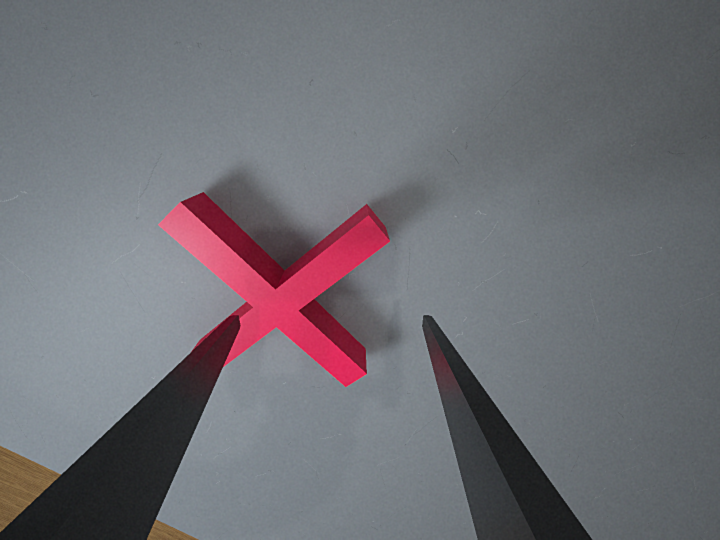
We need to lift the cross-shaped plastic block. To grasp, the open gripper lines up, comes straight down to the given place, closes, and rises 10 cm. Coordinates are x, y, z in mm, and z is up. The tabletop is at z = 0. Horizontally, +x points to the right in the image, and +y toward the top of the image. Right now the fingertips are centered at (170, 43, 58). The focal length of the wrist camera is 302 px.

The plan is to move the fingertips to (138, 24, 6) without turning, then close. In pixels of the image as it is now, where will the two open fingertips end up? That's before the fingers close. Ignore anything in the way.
(219, 295) and (344, 295)

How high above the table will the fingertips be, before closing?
6 mm

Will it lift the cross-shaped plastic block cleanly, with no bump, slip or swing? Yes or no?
Yes
